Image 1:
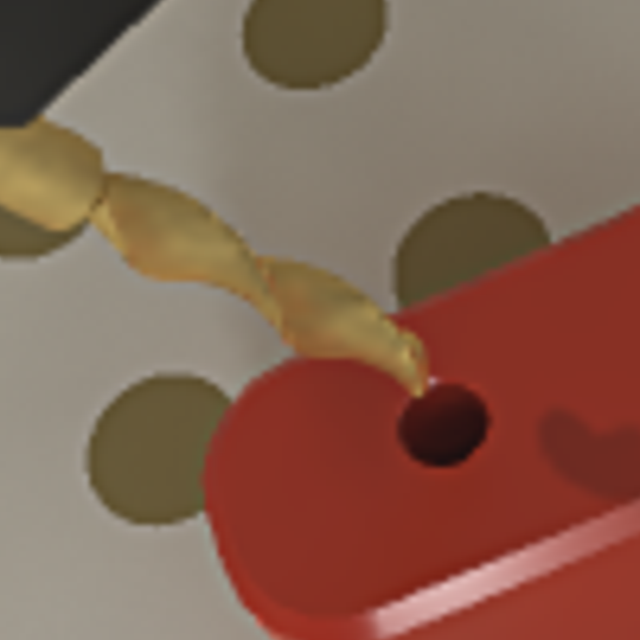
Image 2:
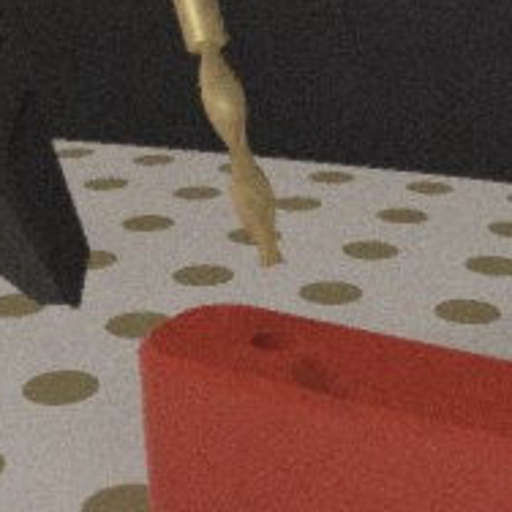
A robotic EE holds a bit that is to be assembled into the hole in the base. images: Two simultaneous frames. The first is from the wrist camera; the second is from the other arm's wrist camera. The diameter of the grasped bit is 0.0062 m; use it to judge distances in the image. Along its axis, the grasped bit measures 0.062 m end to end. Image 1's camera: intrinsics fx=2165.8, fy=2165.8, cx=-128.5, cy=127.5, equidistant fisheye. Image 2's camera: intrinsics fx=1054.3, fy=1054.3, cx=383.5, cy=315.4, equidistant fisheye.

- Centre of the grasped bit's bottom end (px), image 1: (411, 364)
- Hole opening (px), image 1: (443, 422)
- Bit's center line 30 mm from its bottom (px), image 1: (123, 213)
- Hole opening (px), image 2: (275, 339)
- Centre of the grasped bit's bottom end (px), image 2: (273, 265)
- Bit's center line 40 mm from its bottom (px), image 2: (198, 11)
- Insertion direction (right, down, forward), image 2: [-0.03, 0.92, 0.38]
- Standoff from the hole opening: 12 mm
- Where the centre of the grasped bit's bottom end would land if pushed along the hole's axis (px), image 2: (274, 340)
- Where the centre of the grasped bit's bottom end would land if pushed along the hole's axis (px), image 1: (443, 425)

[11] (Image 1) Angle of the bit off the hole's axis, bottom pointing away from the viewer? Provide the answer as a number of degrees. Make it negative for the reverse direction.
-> -12

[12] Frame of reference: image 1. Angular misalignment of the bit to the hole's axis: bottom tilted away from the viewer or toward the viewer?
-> Toward

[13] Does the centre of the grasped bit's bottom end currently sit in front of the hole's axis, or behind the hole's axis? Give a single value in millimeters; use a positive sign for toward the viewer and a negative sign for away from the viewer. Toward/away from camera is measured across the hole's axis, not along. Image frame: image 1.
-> 0

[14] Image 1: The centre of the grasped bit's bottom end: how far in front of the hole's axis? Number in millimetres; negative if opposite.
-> 0

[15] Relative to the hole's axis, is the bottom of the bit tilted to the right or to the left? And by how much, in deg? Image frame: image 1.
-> Right, 24 degrees

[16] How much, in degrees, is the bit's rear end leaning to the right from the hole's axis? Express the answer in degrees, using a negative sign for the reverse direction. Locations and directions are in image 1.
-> -24
